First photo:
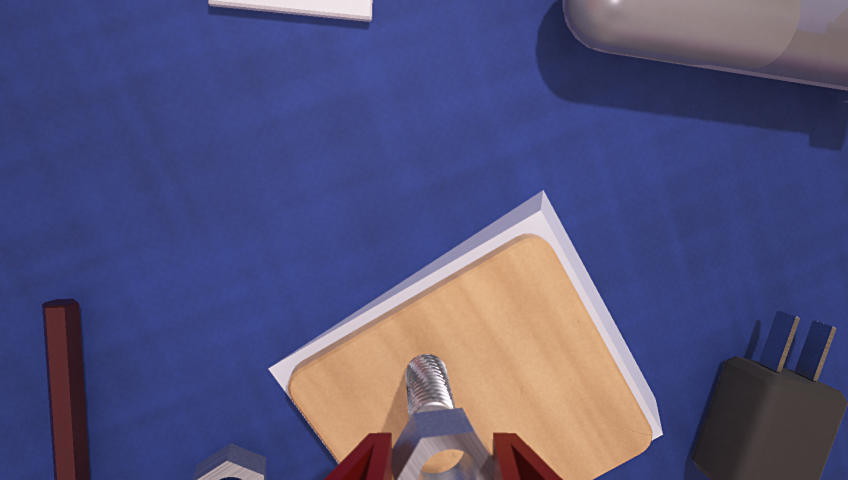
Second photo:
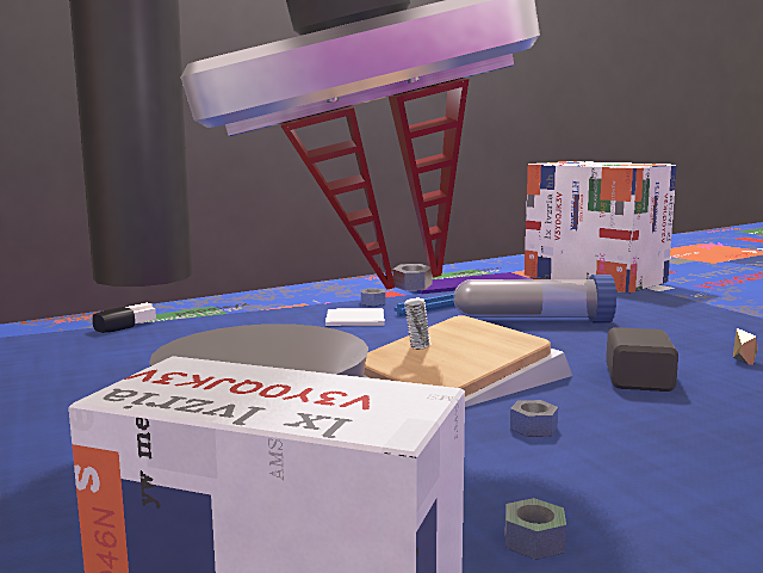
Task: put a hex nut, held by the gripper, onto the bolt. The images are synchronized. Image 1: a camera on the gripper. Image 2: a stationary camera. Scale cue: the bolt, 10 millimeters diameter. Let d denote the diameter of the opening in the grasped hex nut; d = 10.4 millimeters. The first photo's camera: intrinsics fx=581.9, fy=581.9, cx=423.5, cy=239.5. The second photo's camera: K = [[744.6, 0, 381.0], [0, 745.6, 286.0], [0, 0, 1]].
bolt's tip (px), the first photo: (433,424)
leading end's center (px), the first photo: (437,448)
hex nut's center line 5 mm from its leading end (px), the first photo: (443,464)
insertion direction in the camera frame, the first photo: [-0.06, -0.24, 0.97]
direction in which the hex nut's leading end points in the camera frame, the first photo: [-0.19, -0.23, 0.95]
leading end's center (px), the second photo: (412,285)
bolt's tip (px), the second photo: (414,301)
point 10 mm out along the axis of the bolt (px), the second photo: (411,281)
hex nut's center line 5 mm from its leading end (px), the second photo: (412,275)
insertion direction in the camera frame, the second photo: [0.14, 0.94, 0.30]
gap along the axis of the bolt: 8 mm
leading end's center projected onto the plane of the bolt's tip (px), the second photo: (414,301)
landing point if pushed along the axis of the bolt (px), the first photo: (434,425)
